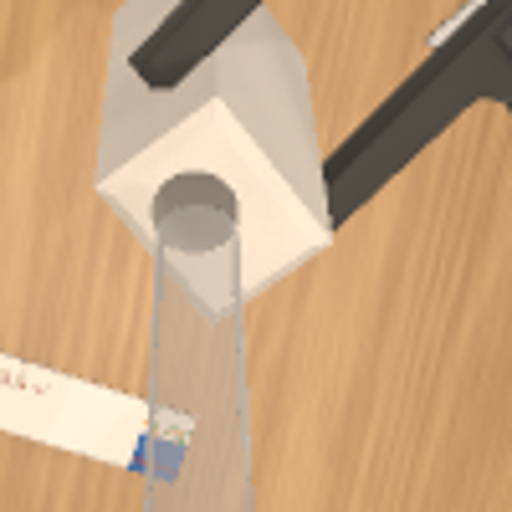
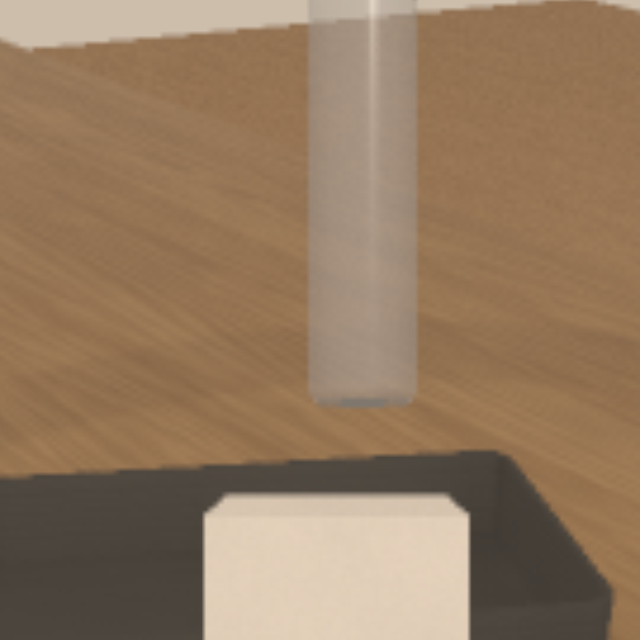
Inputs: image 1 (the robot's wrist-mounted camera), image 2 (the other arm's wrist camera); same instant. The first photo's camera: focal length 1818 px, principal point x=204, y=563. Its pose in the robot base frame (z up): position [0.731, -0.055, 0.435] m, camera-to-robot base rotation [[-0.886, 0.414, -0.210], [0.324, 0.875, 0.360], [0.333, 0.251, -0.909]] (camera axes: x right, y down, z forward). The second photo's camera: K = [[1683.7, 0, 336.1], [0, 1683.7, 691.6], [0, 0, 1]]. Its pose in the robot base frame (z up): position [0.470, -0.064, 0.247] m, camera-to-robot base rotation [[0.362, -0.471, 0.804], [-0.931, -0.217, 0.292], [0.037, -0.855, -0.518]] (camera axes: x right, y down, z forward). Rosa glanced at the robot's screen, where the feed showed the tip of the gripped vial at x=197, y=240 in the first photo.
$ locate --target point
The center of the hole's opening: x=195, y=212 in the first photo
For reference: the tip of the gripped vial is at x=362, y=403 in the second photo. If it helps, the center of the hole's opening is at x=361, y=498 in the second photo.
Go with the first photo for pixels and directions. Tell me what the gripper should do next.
It's lined up and straight, so push it straight in.
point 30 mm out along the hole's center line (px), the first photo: x=195, y=295
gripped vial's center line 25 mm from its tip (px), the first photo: x=197, y=313
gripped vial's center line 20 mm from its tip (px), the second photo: x=362, y=236
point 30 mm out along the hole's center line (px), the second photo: x=362, y=250
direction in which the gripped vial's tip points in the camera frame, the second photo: [0.00, 1.00, 0.08]
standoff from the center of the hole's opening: 11.6 mm
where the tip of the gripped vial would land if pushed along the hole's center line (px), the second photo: x=362, y=498
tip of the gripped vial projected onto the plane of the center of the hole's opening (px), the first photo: x=197, y=210
